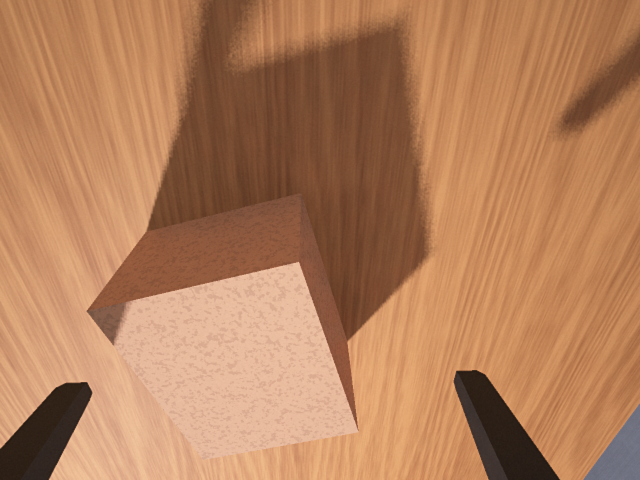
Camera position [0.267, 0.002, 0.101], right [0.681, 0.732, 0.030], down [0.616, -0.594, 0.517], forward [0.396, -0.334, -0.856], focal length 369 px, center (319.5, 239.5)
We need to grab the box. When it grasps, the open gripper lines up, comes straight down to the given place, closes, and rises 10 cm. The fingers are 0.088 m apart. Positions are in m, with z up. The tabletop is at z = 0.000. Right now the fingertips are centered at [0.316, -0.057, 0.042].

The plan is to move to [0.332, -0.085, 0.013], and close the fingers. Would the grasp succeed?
Yes.
